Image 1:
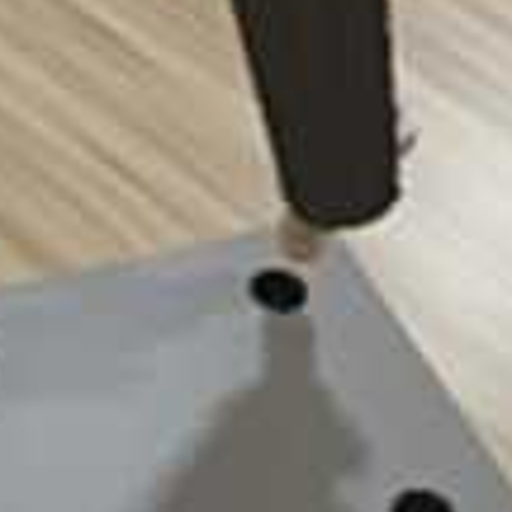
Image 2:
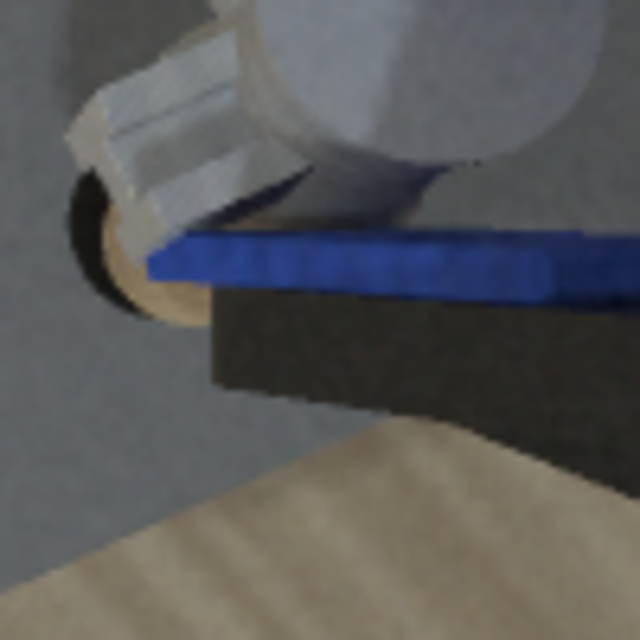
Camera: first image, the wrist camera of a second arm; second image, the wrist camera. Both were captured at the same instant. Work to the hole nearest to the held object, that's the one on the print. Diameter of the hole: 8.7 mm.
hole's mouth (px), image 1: (278, 290)
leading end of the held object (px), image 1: (299, 242)
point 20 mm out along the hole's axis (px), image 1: (303, 195)
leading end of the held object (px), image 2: (186, 244)
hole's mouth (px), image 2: (165, 223)
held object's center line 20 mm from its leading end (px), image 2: (306, 121)
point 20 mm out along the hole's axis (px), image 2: (277, 233)
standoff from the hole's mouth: 10 mm
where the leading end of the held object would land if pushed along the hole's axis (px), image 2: (136, 238)
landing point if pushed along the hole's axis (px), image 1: (287, 287)
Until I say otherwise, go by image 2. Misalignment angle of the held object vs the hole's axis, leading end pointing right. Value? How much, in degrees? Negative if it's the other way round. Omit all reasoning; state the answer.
0
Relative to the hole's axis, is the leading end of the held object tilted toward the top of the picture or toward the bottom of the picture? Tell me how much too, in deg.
16° down
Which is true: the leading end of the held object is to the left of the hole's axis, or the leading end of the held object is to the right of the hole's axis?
left
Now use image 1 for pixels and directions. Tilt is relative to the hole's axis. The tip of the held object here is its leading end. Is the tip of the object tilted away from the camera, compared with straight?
Yes
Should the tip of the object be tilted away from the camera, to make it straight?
No
